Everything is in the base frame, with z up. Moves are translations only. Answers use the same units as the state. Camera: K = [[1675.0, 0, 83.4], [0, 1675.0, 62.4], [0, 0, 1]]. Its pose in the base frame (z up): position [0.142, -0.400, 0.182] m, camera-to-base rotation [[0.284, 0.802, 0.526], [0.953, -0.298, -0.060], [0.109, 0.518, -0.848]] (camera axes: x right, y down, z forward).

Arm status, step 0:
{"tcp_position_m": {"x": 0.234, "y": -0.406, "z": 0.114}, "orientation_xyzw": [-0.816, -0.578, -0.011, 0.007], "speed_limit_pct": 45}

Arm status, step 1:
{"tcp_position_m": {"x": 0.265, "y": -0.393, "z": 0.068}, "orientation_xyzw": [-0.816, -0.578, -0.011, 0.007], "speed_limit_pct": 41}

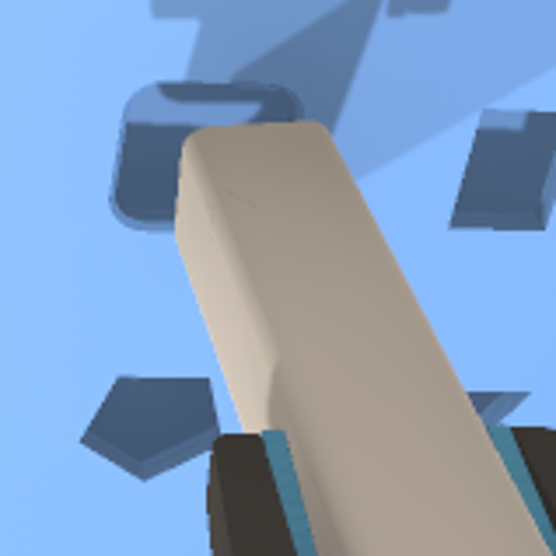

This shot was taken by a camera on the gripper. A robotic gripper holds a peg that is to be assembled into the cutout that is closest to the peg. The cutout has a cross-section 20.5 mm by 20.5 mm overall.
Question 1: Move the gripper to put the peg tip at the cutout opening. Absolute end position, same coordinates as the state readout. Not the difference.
{"x": 0.263, "y": -0.397, "z": 0.064}
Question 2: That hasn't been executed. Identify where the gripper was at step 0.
{"x": 0.234, "y": -0.406, "z": 0.114}
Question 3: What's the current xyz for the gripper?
{"x": 0.265, "y": -0.393, "z": 0.068}
